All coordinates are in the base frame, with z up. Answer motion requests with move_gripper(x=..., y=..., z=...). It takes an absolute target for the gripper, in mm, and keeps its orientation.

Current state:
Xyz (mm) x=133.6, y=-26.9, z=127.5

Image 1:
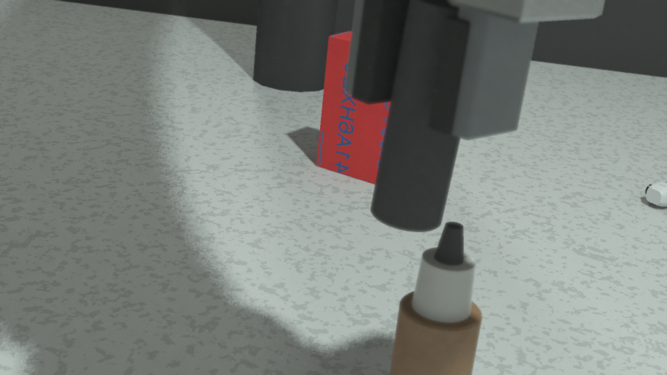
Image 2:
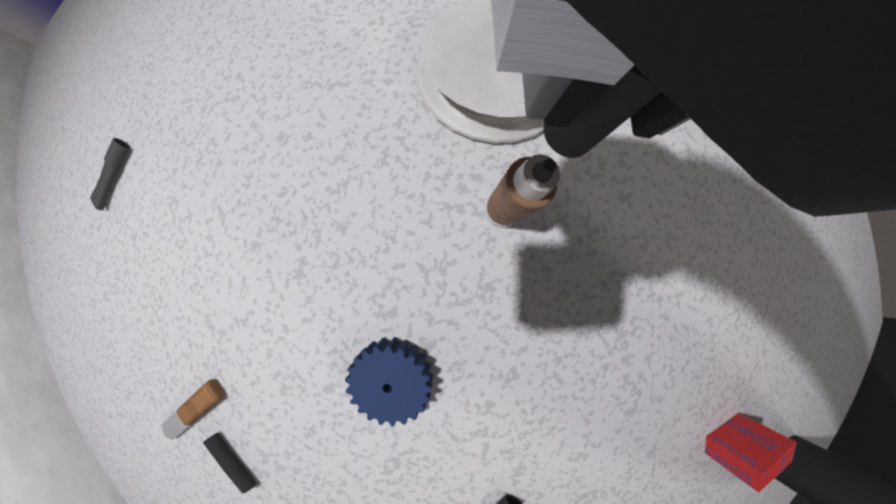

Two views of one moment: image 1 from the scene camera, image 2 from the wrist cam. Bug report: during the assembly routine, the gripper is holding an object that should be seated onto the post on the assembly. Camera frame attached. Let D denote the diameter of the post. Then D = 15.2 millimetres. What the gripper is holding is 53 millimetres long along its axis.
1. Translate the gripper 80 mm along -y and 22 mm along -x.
move_gripper(x=111.6, y=-106.9, z=127.5)
